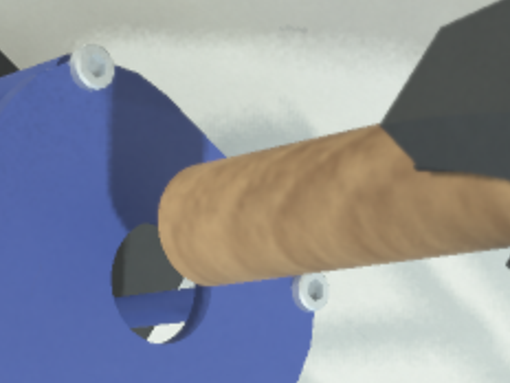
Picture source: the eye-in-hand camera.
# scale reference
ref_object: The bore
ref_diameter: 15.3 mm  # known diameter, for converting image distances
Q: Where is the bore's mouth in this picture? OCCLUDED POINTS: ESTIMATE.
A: (162, 281)

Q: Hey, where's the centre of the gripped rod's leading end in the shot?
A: (207, 225)

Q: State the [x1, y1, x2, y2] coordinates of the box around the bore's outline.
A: [111, 220, 211, 344]

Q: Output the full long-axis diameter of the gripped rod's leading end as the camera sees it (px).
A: 122

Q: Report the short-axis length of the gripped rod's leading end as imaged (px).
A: 95

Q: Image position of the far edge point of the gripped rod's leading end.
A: (253, 218)

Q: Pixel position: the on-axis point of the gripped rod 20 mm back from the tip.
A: (321, 204)

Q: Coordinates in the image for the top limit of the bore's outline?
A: (153, 220)

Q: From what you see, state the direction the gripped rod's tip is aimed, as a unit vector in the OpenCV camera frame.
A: [-0.68, 0.14, 0.72]

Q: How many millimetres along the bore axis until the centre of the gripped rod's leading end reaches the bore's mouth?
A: 10.1 mm

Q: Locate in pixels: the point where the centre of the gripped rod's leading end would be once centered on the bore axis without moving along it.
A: (213, 274)

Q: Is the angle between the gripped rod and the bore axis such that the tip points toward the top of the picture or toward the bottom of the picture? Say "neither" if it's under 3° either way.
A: neither

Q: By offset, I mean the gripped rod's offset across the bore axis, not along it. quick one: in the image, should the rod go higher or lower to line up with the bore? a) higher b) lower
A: b

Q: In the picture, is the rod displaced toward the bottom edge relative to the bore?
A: No

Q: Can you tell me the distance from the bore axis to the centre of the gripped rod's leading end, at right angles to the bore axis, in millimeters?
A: 5.9
